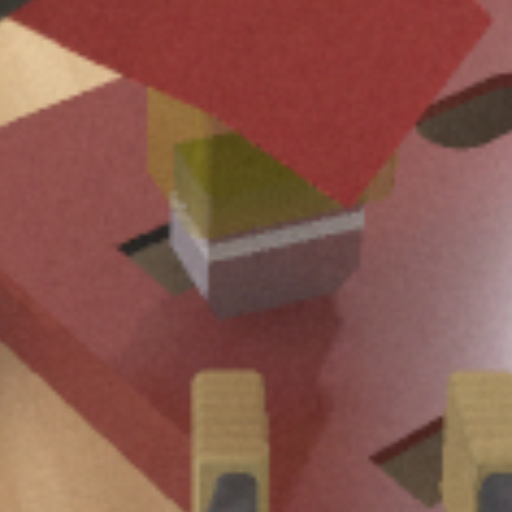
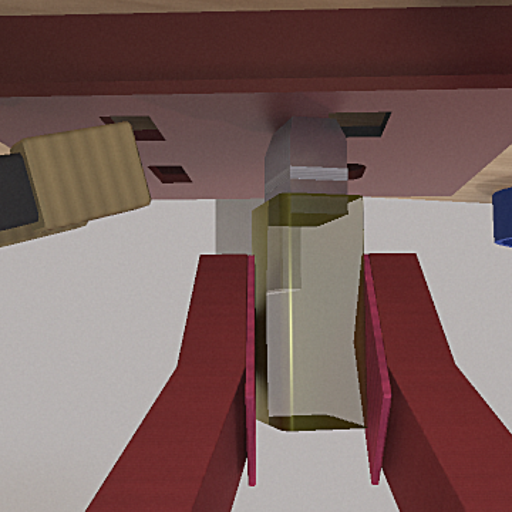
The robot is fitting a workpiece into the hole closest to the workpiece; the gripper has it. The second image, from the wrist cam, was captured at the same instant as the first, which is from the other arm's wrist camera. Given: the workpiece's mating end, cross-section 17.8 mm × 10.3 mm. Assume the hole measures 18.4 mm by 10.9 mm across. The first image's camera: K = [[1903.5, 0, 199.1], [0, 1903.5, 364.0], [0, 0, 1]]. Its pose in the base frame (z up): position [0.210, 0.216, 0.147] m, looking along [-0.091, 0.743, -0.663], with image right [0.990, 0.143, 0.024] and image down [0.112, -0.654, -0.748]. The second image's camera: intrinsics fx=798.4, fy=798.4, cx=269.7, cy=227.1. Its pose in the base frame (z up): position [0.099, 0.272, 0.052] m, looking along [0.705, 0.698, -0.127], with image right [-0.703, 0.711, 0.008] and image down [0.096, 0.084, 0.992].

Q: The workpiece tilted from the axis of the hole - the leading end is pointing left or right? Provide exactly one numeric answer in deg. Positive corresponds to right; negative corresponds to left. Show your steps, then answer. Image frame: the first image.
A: Leading end at [263, 284]
10 mm back along its center line: [267, 211]
If it were straight, that would be at [267, 211]
The difference has a component of 0.0 px left
At about 9.37 px/mm, that's 0.0 / 9.37 = 0.0 mm
Its tail end leans asin(0.0 / 10) = 0° that way
Answer: 0
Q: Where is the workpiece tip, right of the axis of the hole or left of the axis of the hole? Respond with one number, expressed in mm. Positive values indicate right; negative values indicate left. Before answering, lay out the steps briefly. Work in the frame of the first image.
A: Leading end at [263, 284], hole at [209, 240]
Gap along the axis ≈ 0.2 mm
Pushed straight in, it lands at [263, 285]
Its miss has a component of 56.0 px right
Scale that way ≈ 8.94 px/mm
Offset = 56.0 / 8.94 = 6.3 mm
Answer: 6.3
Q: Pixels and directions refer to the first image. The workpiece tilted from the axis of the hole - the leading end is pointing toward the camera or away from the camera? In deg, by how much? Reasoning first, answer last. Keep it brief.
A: If it were straight, the workpiece would be seen about 51° from end-on
It's seen about 51° from end-on
Its tail end leans 51 - 51 = 0°
Answer: 0 degrees
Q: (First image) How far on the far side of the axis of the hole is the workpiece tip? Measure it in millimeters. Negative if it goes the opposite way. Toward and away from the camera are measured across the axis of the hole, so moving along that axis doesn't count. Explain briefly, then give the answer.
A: The first image: leading end at [263, 284], hole at [209, 240]
The second image: leading end at [303, 126], hole at [356, 125]
Let g be the gap along the axis, d the offset away from the first image's camera, and s the offset to the right in the first image
s ≈ 6.3 mm
In the first image it looks -4.6 mm out along the axis: 0.79 g + 0.61 d - 0.01 s = -4.6
In the second image it looks -9.8 mm across the axis (right is positive): 0.7 d - 0.71 s = -9.8
Solving: g = 0.1 mm, d = -7.6 mm
Answer: -7.6
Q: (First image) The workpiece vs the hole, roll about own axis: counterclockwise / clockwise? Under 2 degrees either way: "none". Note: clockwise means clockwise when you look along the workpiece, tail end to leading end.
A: Clockwise
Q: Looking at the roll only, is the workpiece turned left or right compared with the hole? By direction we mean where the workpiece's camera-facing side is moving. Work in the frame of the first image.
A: Left
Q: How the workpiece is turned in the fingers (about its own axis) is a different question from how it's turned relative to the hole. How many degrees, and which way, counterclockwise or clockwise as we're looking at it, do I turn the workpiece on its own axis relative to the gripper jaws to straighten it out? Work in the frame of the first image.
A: 14 degrees counterclockwise
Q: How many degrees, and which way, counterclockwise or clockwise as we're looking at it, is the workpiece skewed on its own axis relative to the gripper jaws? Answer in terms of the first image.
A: 14 degrees clockwise
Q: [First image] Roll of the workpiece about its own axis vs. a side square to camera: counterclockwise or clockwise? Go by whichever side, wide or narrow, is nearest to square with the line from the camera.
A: Counterclockwise
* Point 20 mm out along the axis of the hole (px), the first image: [214, 91]
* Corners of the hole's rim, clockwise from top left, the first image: [115, 246], [241, 188], [302, 234], [174, 296]
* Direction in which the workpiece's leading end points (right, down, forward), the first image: [-0.02, 0.75, 0.66]
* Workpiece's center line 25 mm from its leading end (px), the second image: [305, 261]
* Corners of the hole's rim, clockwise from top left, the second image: [328, 112], [392, 111], [380, 137], [325, 137]
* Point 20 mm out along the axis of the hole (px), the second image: [358, 232]
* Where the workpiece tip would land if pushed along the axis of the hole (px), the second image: [303, 126]
